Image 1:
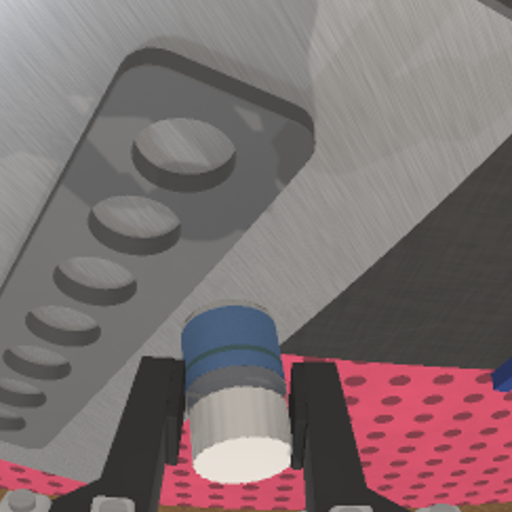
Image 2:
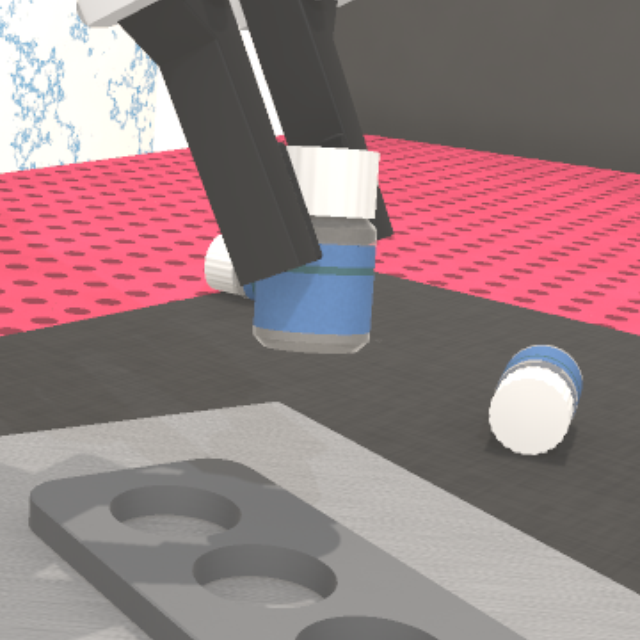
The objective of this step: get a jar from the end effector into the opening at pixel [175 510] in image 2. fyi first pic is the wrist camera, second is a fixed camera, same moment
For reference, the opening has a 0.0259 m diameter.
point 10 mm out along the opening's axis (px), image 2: [179, 462]
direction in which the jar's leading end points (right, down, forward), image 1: [-0.06, -0.58, 0.81]
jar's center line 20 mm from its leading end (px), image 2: [317, 241]
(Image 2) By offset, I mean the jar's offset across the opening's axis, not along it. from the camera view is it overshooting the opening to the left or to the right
to the right
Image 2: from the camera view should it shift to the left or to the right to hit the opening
to the left
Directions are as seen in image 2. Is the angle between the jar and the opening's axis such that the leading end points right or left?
right
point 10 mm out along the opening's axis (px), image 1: [180, 187]
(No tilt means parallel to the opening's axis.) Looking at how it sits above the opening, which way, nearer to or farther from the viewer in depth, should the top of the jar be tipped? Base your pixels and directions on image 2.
Toward the viewer
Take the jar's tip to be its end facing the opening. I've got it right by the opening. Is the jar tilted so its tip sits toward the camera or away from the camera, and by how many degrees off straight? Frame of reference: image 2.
Tip toward the camera, 10°
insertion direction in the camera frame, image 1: [0.07, -0.66, 0.74]
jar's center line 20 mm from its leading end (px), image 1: [236, 394]
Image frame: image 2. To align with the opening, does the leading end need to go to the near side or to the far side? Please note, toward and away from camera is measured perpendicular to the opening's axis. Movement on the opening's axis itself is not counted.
near side
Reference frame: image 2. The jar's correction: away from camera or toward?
Toward the camera.
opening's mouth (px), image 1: [183, 157]
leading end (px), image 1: [227, 323]
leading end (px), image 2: [310, 347]
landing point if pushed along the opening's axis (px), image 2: [292, 517]
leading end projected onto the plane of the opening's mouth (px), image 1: [232, 211]
